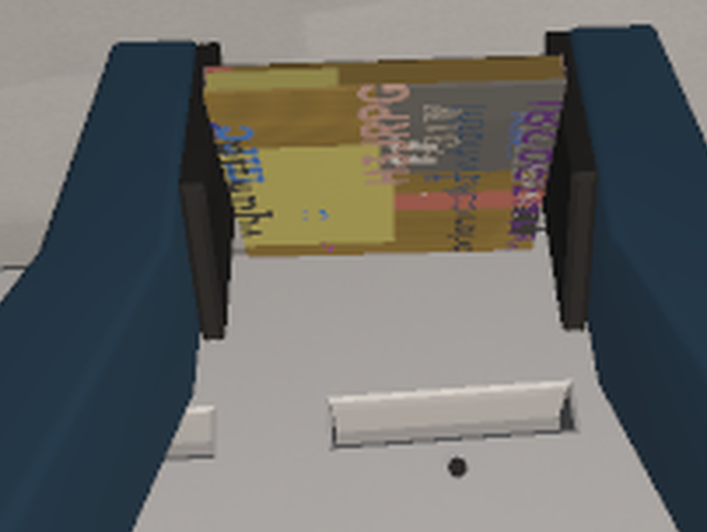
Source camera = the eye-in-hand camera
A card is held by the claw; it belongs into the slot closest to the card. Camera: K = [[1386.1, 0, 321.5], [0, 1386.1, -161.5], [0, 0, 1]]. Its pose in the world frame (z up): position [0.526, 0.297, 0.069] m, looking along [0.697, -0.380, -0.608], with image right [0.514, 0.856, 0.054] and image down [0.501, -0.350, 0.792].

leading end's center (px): (389, 242)
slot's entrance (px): (451, 414)
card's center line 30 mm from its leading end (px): (383, 86)
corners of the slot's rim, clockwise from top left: (330, 401), (568, 385), (575, 427), (333, 444)
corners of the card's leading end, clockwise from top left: (248, 234), (529, 226), (532, 250), (248, 258)
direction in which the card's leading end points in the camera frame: [0.05, 0.59, 0.81]
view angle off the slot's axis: 14.9 degrees
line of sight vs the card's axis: 19.7 degrees

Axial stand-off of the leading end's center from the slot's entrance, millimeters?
Hard to tell from nearly end-on: about 33 to 50 mm. A look from the side would settle it.
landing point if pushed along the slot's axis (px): (395, 395)

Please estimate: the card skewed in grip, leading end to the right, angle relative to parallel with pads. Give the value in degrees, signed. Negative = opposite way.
0.0

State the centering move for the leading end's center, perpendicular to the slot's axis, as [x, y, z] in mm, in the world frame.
[2.8, 5.3, 2.4]

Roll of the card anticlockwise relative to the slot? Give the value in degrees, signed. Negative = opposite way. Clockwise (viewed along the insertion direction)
-2.6

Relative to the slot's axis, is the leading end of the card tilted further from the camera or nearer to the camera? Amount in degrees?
further, 1.4 degrees

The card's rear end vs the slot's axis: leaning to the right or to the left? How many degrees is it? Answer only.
right, 0.1 degrees

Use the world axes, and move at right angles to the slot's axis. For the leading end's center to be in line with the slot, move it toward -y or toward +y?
+y

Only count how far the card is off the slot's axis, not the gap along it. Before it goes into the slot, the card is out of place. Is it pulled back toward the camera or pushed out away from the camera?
Pushed out

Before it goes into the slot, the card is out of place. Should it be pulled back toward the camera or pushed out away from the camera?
Pulled back

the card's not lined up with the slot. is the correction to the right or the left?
to the right

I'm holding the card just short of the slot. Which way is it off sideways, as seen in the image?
Left.

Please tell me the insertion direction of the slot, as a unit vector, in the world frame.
[0.88, -0.47, 0.00]
